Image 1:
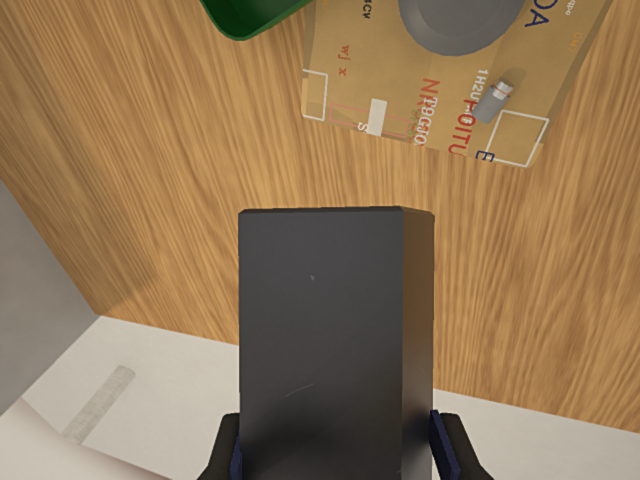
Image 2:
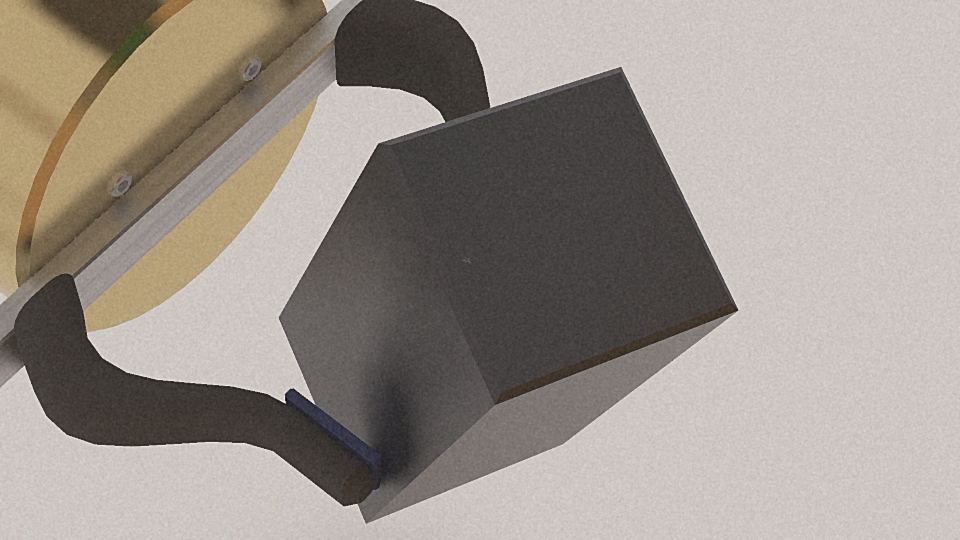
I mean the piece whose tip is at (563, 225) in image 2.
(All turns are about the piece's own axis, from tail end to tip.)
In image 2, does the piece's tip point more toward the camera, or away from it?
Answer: Toward

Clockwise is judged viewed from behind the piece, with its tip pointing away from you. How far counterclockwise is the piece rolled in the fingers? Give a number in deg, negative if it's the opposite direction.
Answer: 24.5
